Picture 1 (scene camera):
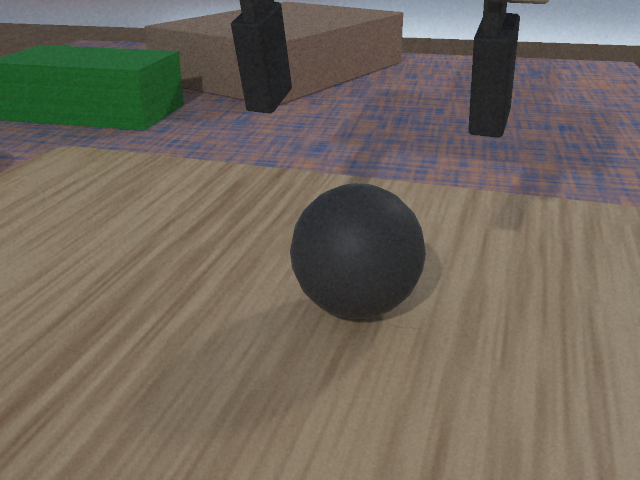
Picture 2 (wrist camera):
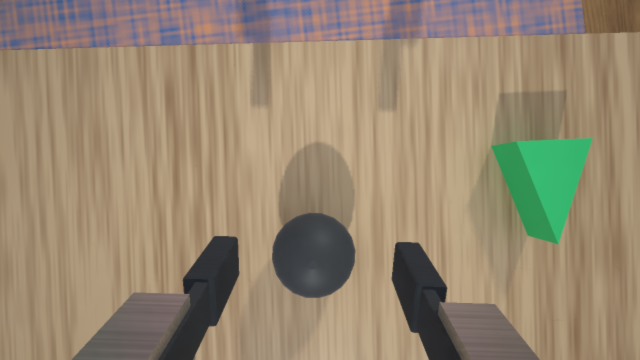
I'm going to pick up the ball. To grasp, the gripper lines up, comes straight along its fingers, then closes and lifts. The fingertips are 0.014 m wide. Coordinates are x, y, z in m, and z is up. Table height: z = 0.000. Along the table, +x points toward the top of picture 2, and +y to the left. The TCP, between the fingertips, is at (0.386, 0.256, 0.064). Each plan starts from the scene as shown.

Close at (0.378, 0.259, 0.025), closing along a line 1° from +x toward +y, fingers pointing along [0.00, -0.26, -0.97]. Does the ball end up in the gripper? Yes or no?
Yes

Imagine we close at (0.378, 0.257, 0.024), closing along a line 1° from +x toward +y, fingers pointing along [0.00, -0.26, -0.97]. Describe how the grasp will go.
It's held firmly, and lifts cleanly.

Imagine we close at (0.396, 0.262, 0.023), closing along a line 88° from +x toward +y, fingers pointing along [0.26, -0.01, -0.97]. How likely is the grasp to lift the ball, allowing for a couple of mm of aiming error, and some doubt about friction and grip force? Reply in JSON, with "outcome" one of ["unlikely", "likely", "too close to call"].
{"outcome": "too close to call"}

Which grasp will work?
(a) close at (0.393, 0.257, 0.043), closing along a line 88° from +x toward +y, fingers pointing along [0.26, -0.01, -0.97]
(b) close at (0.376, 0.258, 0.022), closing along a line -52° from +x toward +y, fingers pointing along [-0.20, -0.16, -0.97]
(b)

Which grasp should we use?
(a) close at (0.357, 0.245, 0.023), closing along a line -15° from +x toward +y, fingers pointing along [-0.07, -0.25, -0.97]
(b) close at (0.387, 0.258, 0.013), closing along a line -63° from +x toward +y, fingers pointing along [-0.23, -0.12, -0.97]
(b)

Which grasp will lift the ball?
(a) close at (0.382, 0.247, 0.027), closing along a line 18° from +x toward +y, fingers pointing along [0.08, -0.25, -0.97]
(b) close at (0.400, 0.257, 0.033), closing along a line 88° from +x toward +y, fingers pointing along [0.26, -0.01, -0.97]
(a)
